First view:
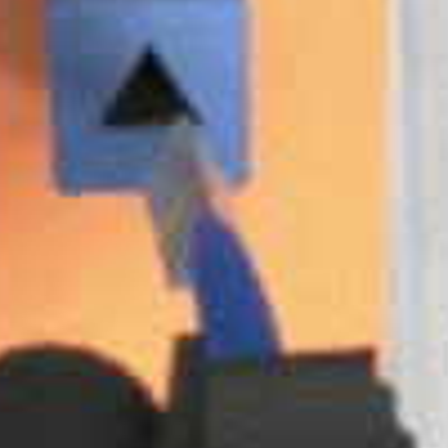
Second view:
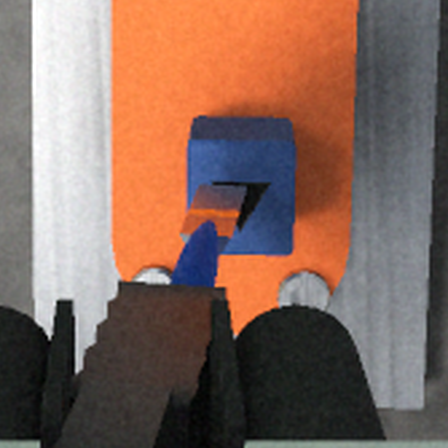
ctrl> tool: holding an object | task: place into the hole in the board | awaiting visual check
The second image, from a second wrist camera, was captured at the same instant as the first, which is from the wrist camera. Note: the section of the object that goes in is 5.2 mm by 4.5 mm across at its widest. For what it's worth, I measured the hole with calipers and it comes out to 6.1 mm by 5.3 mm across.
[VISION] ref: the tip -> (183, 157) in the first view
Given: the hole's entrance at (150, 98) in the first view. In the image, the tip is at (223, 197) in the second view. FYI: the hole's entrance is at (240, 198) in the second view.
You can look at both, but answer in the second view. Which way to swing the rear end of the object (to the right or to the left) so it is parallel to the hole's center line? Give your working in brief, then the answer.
Tip at (223, 197)
50 mm back along its center line: (147, 414)
If it were straight, that would be at (213, 370)
The difference has a component of 65.9 px to the left
At about 13.5 px/mm, that's 65.9 / 13.5 = 4.9 mm
Its rear end leans asin(4.9 / 50) = 6° that way, so its tip points to the right
So: right

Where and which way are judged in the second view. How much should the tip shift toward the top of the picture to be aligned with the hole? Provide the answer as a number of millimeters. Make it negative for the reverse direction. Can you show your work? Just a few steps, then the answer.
Tip at (223, 197), hole at (240, 198)
Gap along the axis ≈ 5.2 mm
Pushed straight in, it lands at (224, 185)
Its miss has a component of 12.7 px toward the top of the picture
Scale that way ≈ 8.71 px/mm
Offset = 12.7 / 8.71 = 1.5 mm
So: -1.5

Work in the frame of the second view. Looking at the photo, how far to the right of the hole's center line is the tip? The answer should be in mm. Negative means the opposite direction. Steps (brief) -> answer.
Tip at (223, 197), hole at (240, 198)
Gap along the axis ≈ 5.2 mm
Pushed straight in, it lands at (224, 185)
Its miss has a component of 16.7 px to the left
Scale that way ≈ 8.98 px/mm
Offset = 16.7 / 8.98 = 1.9 mm
So: -1.9

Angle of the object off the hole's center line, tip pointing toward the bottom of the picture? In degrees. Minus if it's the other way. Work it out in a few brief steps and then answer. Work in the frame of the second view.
Tip at (223, 197)
50 mm back along its center line: (147, 414)
If it were straight, that would be at (213, 370)
The difference has a component of 47.8 px toward the bottom of the picture
At about 12.81 px/mm, that's 47.8 / 12.81 = 3.7 mm
Its rear end leans asin(3.7 / 50) = 4° that way, so its tip points toward the top of the picture
So: -4
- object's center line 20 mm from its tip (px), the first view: (227, 298)
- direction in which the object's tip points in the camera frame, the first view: [-0.17, -0.27, 0.95]
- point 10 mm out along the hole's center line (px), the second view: (240, 223)
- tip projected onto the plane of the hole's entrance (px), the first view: (181, 120)

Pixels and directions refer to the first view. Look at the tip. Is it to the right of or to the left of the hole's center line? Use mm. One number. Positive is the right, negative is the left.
1.9

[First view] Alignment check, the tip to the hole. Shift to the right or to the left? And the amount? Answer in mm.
1.9 mm left
